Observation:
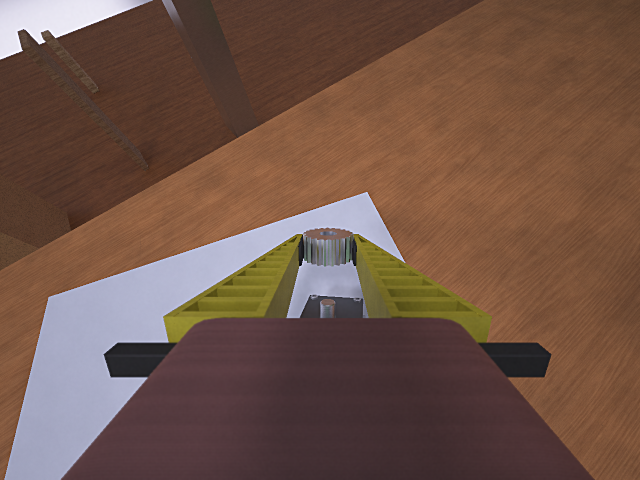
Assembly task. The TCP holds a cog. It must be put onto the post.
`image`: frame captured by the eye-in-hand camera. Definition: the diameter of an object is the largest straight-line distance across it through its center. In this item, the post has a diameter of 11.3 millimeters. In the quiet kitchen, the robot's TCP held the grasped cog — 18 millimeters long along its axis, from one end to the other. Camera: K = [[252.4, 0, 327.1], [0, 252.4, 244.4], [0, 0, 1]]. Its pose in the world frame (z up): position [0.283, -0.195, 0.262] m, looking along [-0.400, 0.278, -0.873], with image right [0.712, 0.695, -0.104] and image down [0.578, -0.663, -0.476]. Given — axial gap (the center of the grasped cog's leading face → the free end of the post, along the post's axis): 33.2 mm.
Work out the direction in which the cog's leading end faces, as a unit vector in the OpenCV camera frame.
[0.00, 0.96, 0.29]
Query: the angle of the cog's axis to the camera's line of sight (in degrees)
70
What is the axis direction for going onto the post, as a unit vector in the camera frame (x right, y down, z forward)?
[0.00, 0.96, 0.26]
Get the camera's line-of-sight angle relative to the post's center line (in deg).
62
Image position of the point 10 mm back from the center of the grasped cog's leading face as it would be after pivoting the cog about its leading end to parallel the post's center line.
[328, 243]
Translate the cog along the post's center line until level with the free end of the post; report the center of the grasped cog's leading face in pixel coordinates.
[328, 299]
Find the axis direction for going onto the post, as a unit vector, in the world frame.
[0.45, -0.57, -0.69]
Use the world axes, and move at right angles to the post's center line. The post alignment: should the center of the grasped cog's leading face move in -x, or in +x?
+x
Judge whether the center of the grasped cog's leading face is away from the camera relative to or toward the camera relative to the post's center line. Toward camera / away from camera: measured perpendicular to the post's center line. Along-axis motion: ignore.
away
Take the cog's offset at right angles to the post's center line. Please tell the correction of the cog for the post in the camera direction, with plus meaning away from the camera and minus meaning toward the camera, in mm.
-4 mm
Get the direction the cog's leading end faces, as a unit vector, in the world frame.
[0.44, -0.55, -0.71]
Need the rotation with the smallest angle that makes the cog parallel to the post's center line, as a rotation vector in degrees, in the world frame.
[-1, -1, 0]
